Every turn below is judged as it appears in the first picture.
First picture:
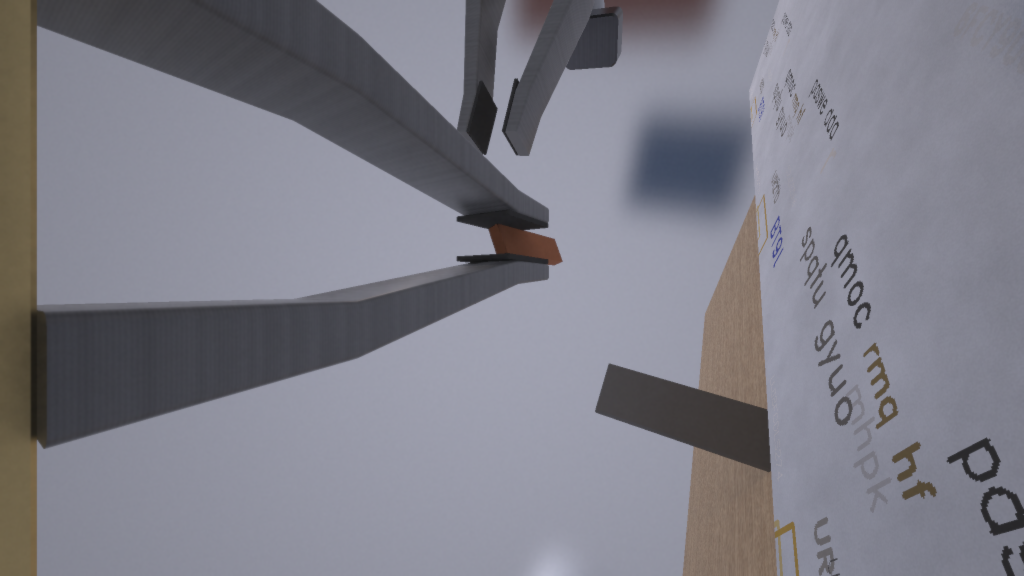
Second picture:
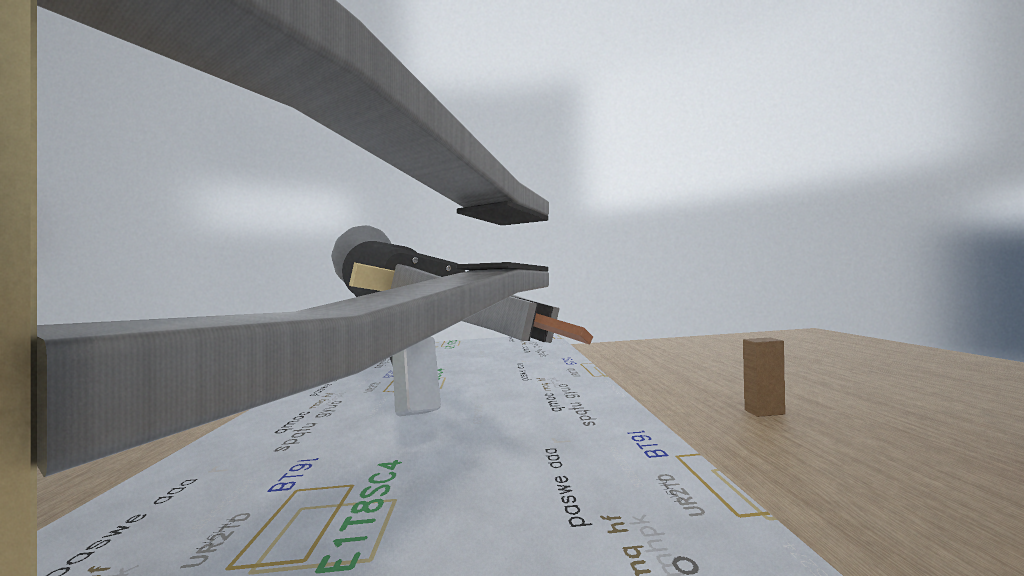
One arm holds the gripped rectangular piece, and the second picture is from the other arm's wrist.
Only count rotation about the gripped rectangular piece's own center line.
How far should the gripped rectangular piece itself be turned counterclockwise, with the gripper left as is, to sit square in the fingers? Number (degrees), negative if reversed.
-20.9
